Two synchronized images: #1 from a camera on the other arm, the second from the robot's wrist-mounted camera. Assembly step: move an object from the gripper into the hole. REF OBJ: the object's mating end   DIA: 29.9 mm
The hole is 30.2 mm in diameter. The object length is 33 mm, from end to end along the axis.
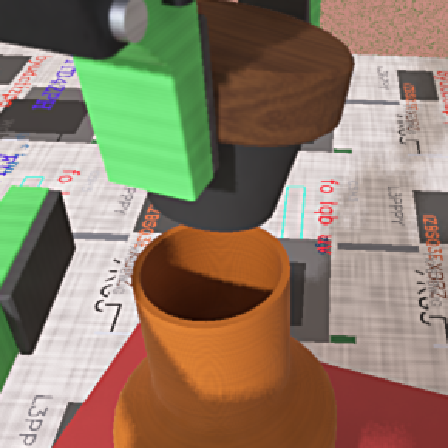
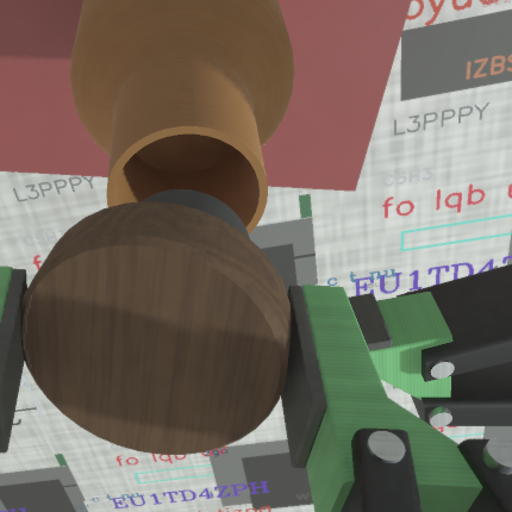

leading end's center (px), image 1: (212, 197)
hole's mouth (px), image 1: (211, 268)
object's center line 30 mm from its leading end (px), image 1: (235, 49)
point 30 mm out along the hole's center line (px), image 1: (199, 151)
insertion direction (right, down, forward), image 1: [-0.03, 0.77, 0.64]
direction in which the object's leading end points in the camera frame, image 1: [-0.21, 0.85, 0.49]
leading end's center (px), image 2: (185, 249)
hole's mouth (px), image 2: (187, 197)
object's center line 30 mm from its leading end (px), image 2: (151, 345)
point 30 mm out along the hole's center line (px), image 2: (191, 294)
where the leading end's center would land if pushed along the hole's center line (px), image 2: (183, 192)
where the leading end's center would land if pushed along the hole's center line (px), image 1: (219, 267)

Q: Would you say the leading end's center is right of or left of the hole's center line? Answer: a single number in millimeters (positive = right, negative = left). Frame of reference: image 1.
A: 2

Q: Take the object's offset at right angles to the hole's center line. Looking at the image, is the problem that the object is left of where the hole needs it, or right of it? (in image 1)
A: It's right of it.

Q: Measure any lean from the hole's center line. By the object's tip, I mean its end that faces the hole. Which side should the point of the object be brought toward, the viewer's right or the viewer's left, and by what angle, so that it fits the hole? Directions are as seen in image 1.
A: The viewer's right, 12.2°

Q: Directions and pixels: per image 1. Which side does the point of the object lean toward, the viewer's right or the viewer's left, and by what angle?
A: The viewer's left, 12.2°

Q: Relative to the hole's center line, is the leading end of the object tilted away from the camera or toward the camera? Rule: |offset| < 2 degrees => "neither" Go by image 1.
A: toward

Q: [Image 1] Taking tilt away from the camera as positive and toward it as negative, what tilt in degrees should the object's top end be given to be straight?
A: -7.3°
